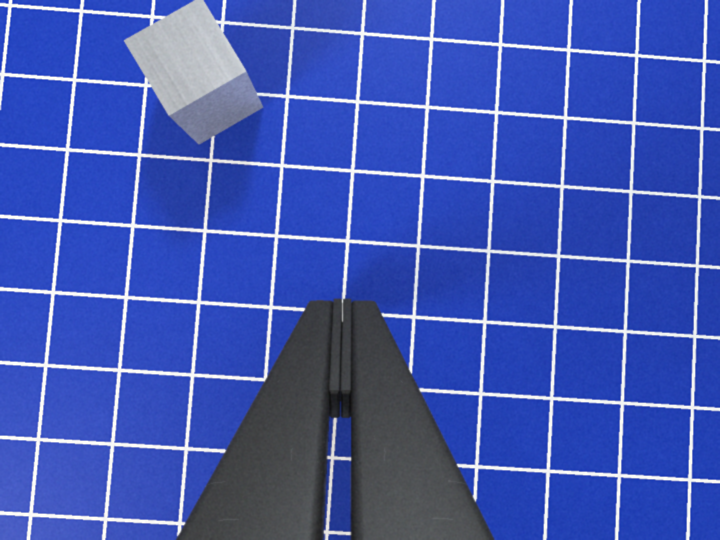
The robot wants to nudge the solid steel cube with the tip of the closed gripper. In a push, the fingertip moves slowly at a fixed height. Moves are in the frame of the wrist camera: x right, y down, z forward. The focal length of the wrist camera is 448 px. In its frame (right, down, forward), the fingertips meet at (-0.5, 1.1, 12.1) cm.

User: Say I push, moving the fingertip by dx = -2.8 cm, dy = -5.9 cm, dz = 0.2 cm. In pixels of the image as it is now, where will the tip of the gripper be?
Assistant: (240, 94)

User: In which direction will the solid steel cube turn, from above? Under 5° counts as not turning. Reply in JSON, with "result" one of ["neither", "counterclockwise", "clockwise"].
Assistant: {"result": "counterclockwise"}

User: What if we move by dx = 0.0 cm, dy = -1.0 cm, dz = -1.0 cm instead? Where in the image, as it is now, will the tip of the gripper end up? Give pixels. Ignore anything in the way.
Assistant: (341, 274)

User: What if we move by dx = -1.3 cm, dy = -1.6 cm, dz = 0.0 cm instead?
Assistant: (295, 251)

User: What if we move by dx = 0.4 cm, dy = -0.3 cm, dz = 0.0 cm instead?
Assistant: (357, 301)

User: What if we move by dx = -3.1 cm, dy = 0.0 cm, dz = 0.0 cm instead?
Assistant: (227, 311)
